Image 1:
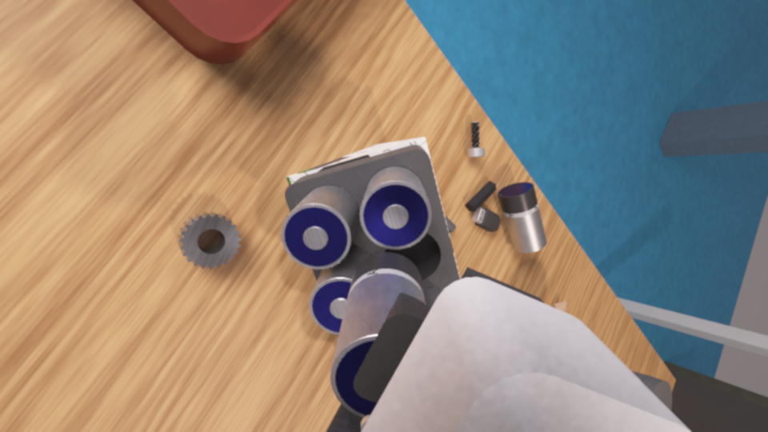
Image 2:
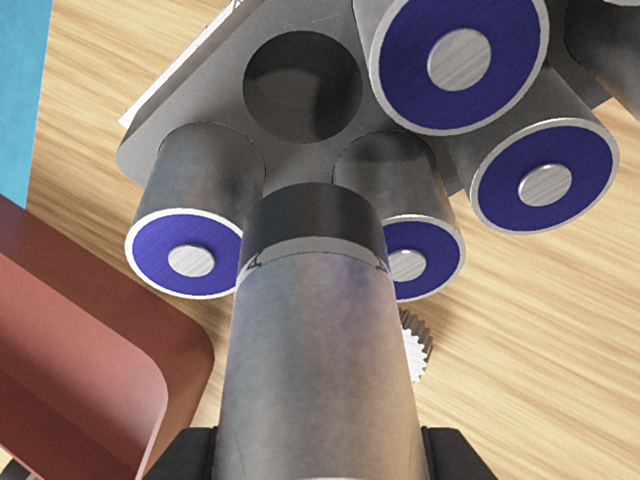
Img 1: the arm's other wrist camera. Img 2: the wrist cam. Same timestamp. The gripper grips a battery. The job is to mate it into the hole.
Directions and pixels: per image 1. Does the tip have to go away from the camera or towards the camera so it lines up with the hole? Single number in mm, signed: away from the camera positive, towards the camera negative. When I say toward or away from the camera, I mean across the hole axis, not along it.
5.8
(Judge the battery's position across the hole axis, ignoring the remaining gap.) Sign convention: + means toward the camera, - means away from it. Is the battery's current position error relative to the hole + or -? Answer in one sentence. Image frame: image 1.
The error is +.
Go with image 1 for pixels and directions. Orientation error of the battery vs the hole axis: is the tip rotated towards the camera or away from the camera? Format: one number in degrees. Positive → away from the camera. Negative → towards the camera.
0
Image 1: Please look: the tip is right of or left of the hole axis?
Left
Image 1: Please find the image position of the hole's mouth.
(412, 256)
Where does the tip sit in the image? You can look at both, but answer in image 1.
(386, 284)
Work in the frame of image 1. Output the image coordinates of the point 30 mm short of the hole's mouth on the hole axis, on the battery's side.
(415, 280)
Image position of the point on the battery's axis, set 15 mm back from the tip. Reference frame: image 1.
(386, 300)
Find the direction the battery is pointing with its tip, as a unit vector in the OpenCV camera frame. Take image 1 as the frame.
[0.02, -0.30, 0.95]
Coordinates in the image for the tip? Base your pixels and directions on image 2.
(313, 237)
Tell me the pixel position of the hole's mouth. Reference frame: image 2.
(303, 91)
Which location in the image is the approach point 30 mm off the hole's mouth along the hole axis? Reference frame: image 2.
(303, 151)
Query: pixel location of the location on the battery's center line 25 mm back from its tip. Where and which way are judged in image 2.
(315, 323)
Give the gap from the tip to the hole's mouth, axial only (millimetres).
43.4
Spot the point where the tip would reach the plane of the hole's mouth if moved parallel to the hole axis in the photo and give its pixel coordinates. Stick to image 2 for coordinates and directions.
(310, 139)
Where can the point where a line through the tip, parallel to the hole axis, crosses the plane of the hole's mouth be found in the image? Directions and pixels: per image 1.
(388, 248)
